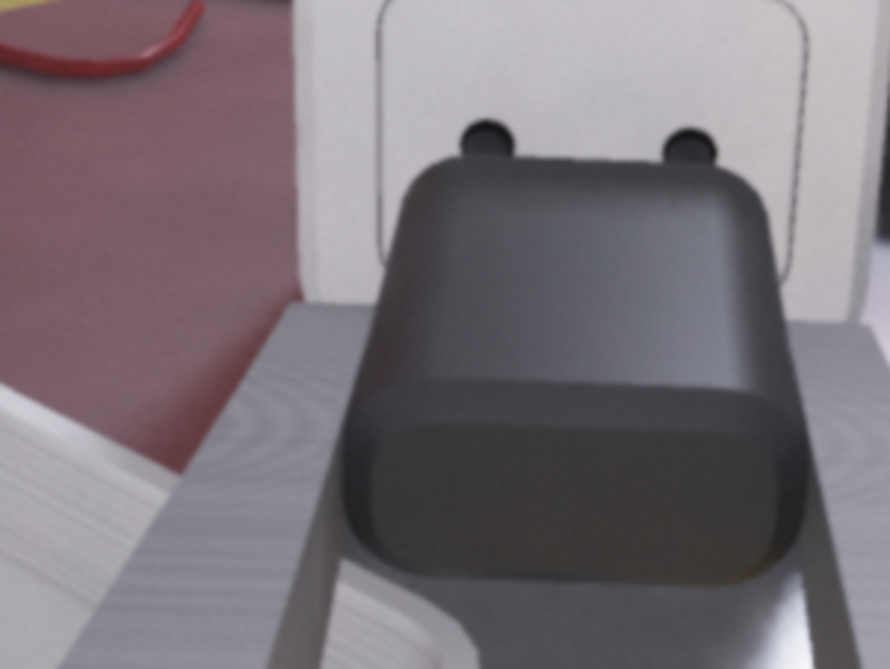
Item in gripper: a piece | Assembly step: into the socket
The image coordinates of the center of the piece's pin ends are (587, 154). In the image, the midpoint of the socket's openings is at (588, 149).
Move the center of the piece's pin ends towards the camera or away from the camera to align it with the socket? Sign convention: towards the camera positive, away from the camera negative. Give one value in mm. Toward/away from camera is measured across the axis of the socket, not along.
0.4

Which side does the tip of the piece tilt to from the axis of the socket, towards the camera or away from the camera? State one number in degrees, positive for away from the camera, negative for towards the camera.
0
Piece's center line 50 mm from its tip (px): (578, 401)
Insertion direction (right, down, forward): [-0.01, -0.42, 0.91]
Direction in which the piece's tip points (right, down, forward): [-0.01, -0.42, 0.91]

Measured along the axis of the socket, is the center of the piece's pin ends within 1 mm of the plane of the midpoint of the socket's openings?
Yes
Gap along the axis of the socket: 0.2 mm
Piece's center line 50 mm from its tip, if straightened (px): (576, 402)
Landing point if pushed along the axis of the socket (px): (587, 153)
